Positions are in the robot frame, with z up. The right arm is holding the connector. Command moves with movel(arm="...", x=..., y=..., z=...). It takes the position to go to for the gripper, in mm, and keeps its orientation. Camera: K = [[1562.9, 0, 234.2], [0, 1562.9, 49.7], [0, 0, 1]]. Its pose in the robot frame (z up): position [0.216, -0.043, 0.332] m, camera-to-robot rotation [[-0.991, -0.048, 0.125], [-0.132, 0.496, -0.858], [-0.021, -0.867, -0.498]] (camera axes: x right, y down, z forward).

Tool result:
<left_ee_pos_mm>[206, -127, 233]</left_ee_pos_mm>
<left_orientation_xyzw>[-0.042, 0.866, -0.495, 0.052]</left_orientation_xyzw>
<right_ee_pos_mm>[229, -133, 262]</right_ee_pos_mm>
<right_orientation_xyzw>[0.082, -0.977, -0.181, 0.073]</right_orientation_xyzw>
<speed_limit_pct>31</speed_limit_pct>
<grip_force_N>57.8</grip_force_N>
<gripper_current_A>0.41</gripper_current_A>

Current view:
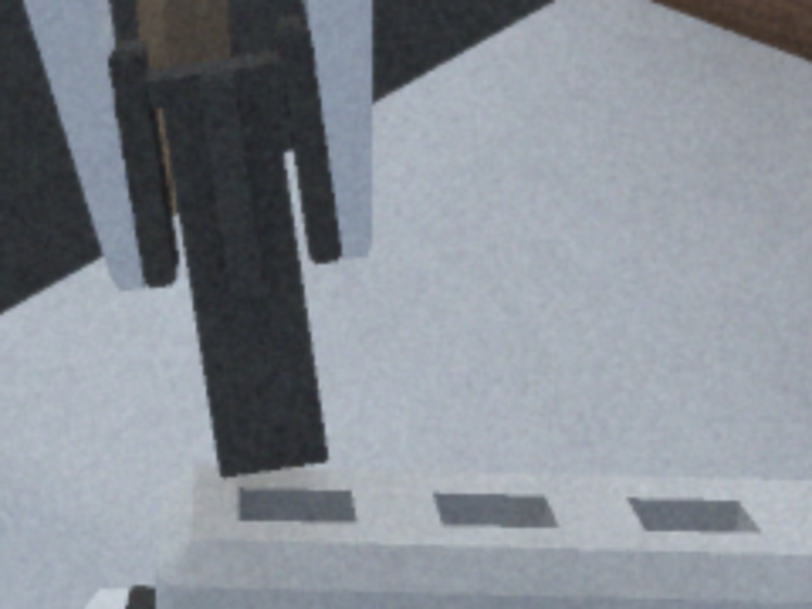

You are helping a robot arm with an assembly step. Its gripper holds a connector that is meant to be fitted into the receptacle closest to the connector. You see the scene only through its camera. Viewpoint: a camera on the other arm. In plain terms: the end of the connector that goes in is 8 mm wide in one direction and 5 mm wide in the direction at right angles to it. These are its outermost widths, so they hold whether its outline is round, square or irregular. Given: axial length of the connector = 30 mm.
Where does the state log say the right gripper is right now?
[229, -133, 262]
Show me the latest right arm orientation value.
[0.082, -0.977, -0.181, 0.073]
